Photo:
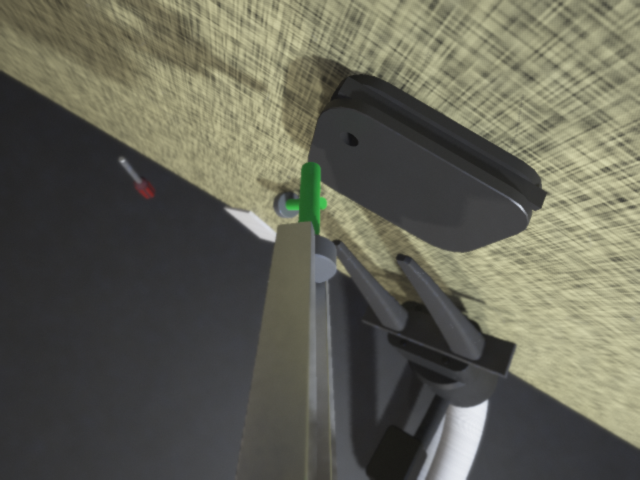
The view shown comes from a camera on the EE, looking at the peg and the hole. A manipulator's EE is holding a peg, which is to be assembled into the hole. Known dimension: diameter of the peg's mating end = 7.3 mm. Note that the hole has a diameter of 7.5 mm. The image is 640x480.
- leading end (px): [310, 169]
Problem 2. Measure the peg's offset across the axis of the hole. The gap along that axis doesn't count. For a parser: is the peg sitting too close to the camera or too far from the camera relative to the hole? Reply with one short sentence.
It is too far from the camera.
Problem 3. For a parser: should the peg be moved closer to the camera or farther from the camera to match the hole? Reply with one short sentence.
It should be moved closer to the camera.
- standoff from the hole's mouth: 13 mm
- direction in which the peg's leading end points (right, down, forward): [0.00, -0.81, 0.58]
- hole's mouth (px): [349, 139]
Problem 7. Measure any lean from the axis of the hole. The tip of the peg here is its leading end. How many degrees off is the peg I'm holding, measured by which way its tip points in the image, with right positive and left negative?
-20°
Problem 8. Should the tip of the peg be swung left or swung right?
It should be swung right.
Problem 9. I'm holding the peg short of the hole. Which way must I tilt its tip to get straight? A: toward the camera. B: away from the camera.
A
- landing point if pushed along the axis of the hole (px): [326, 143]
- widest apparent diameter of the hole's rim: 21 px
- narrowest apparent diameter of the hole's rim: 11 px
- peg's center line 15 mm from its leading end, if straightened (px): [291, 201]
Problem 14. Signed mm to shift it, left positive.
-7 mm
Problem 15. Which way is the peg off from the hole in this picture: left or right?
left
